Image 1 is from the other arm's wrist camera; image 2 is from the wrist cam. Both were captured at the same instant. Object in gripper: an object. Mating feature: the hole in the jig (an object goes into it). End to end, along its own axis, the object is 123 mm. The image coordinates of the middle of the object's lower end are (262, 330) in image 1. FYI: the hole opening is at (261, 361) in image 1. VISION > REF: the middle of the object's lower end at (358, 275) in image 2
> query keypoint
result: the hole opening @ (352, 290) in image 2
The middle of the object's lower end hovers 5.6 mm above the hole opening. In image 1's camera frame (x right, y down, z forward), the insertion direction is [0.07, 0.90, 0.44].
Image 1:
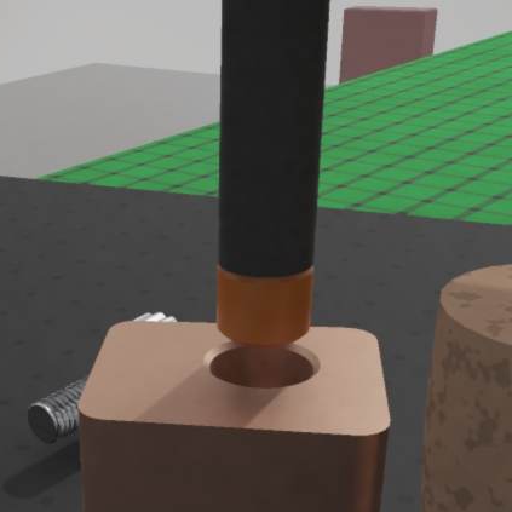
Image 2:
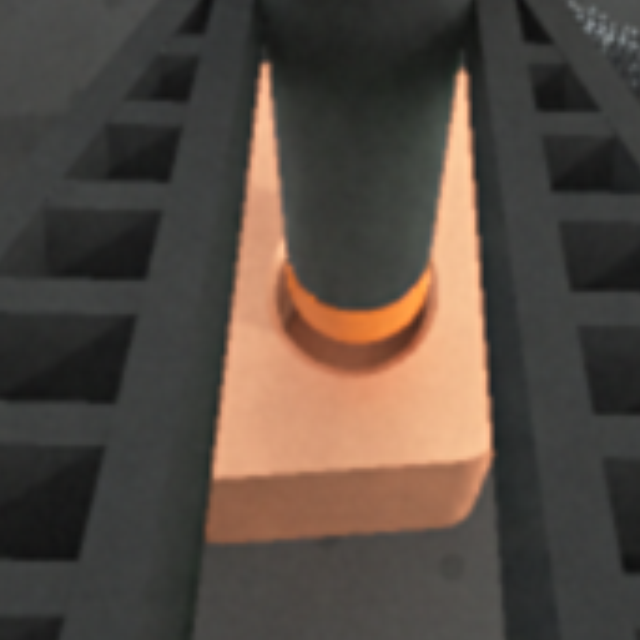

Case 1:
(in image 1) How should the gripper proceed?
It's lined up and straight, so slide it straight in.
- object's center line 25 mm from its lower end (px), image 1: (268, 184)
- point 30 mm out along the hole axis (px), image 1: (267, 188)
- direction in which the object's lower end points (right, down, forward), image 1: [0.07, 0.90, 0.44]
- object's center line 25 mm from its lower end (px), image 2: (360, 198)
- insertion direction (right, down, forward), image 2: [-0.02, 0.45, 0.89]
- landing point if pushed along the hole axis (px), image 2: (357, 290)
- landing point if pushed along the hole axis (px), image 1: (261, 360)
